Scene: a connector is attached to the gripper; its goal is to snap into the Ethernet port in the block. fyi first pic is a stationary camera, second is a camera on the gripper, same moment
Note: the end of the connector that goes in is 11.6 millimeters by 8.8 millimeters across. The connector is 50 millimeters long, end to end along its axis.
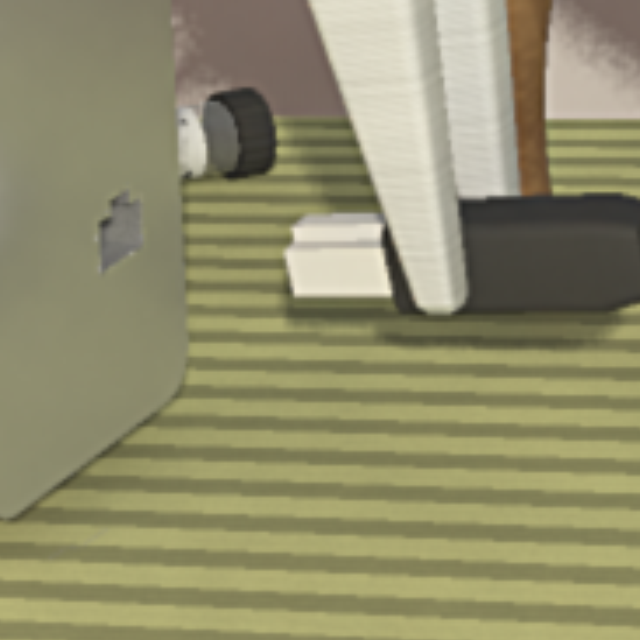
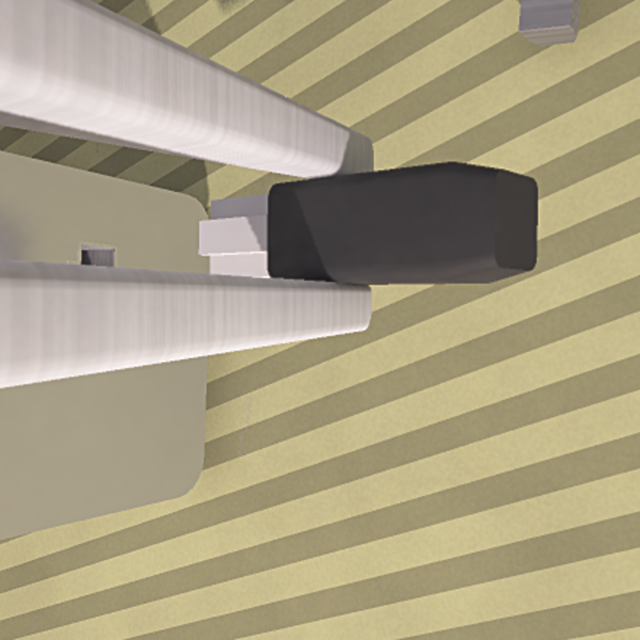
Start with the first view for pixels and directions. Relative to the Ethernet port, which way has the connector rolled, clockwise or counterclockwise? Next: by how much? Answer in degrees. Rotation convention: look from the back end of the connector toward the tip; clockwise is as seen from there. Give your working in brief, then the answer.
Across its tip, its midline runs from [299, 228] to [312, 289]
Matched to the Ethernet port, that would run from [300, 228] to [312, 289]
So it's rolled about 1° counterclockwise
Final answer: Counterclockwise, 1°
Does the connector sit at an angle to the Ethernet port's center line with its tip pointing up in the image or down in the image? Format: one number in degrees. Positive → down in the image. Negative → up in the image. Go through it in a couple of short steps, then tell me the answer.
Tip at [306, 259]
30 mm back along its center line: [511, 254]
If it were straight, that would be at [515, 291]
The difference has a component of 36.0 px up in the image
At about 7.64 px/mm, that's 36.0 / 7.64 = 4.7 mm
Its back end leans asin(4.7 / 30) = 9° that way, so its tip points down in the image
Final answer: 9
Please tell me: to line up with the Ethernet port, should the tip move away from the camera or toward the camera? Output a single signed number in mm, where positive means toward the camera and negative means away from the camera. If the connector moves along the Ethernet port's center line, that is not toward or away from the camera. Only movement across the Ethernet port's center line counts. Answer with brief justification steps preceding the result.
The first view: tip at [306, 259], Ethernet port at [120, 234]
The second view: tip at [225, 240], Ethernet port at [97, 283]
Let g be the gap along the axis, d the offset away from the first view's camera, and s the offset downward in the first view
s ≈ -0.5 mm
In the first view it looks 25.6 mm out along the axis: 0.88 g + 0.47 d = 25.6
In the second view it looks -6.6 mm across the axis (down is positive): -0.9 d + 0.43 s = -6.6
Solving: g = 25.3 mm, d = 7.1 mm
Final answer: 7.1
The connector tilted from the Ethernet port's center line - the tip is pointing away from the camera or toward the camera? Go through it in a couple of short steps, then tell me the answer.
If it were straight, the connector would be seen about 66° from end-on
It's seen about 62° from end-on
Its back end leans 66 - 62 = 4° toward the camera, so its tip points away from the camera
Final answer: Away
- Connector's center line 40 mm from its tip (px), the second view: [445, 226]
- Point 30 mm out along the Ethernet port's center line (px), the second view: [240, 283]
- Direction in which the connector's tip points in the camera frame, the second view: [-0.76, -0.03, 0.64]
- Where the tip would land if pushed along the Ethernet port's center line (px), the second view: [107, 244]
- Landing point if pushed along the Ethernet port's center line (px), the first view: [144, 234]
